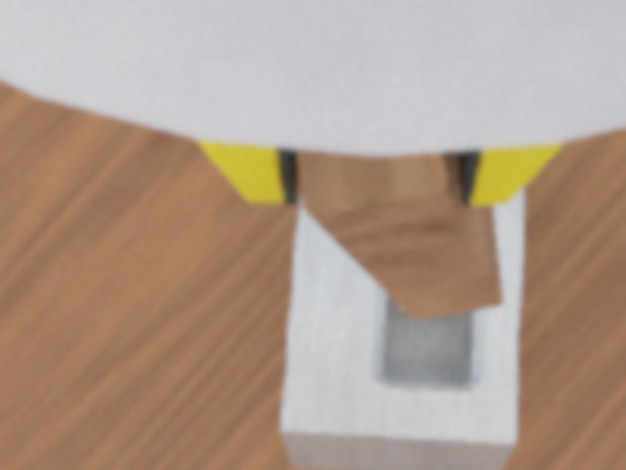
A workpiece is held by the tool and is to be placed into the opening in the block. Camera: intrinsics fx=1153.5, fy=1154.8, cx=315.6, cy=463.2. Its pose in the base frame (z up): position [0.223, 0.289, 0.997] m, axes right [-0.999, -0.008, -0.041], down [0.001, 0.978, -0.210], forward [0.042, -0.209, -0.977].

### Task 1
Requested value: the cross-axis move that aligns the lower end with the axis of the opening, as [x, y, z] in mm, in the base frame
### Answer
[0.5, -3.7, 0.0]
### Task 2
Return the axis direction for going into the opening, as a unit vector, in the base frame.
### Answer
[0.00, 0.00, -1.00]
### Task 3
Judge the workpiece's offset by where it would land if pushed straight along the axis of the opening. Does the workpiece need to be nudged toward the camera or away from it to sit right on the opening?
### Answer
Away from it
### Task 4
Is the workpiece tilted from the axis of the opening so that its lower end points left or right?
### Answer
right
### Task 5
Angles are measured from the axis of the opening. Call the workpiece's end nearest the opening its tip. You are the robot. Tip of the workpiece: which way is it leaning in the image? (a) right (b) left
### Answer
a
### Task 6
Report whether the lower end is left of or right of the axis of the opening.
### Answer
right
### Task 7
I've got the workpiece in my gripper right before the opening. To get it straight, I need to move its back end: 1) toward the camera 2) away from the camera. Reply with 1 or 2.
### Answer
2
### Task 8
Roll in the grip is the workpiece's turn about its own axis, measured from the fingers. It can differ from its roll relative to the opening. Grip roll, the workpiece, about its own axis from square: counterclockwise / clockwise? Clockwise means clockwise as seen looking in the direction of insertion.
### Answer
counterclockwise
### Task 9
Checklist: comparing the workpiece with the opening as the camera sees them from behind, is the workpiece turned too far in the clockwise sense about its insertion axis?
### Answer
No
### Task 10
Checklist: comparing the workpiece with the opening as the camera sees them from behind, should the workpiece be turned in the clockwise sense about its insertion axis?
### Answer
Yes
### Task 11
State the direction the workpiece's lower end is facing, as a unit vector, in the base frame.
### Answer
[-0.21, -0.16, -0.97]
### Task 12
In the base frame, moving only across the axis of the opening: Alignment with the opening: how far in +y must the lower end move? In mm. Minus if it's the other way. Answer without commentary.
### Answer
-3.7
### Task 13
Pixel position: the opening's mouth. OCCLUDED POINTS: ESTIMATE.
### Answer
(429, 321)
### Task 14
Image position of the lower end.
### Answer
(449, 245)
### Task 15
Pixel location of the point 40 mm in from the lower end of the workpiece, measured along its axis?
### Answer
(405, 171)
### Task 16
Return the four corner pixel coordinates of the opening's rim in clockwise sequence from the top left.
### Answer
(388, 260), (477, 265), (472, 383), (380, 378)
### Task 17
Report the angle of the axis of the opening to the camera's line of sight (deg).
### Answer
19°
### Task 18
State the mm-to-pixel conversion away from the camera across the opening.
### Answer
4.8
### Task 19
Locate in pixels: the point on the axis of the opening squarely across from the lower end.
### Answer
(446, 223)
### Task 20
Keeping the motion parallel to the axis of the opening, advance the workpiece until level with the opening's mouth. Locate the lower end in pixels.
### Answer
(432, 339)
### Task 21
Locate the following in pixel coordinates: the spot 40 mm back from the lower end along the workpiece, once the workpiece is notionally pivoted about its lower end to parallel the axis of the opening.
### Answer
(472, 117)
